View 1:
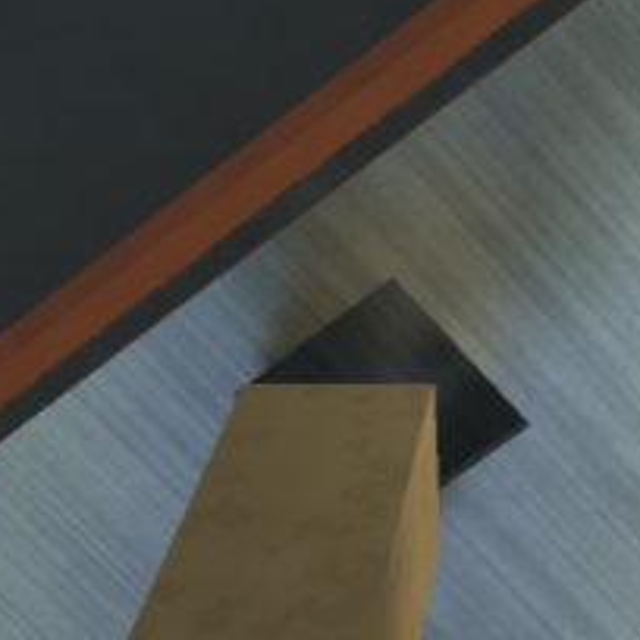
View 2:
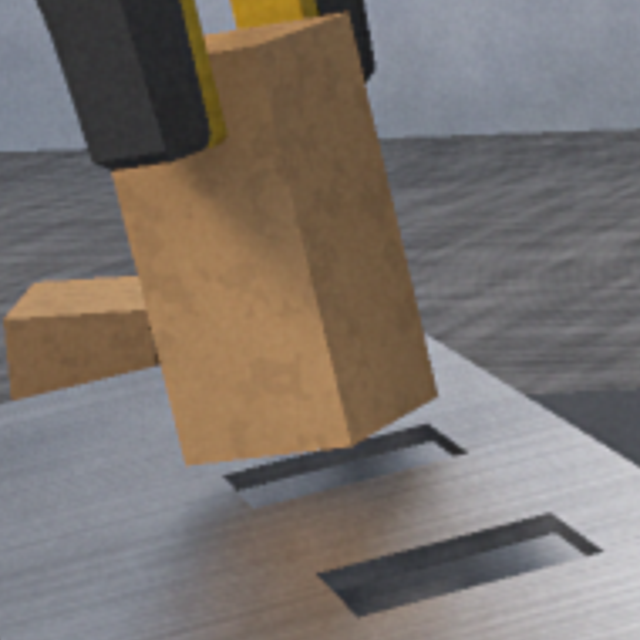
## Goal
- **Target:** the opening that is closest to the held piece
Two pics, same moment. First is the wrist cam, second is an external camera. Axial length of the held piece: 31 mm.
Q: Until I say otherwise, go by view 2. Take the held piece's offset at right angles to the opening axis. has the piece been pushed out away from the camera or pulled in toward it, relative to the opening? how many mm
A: pushed out away from the camera, 4.3 mm
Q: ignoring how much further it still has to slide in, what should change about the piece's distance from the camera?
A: make it closer
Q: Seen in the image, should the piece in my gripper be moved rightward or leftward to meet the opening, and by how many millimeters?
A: Rightward, 1.6 mm
